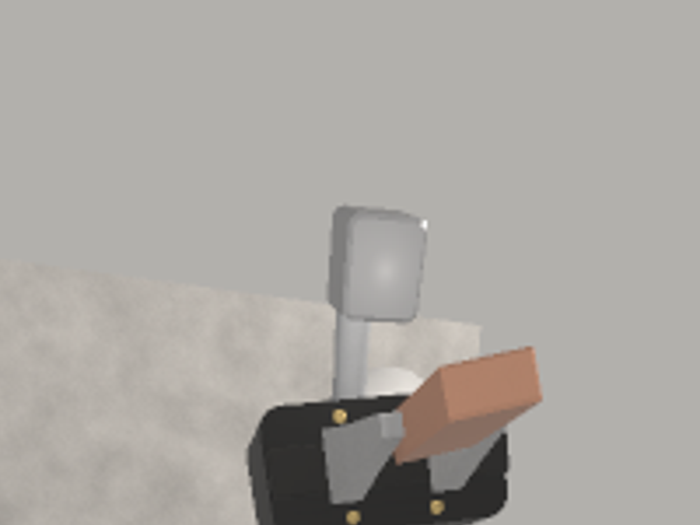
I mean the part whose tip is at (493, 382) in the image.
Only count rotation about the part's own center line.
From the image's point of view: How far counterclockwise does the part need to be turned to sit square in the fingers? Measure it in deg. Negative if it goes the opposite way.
-6.0
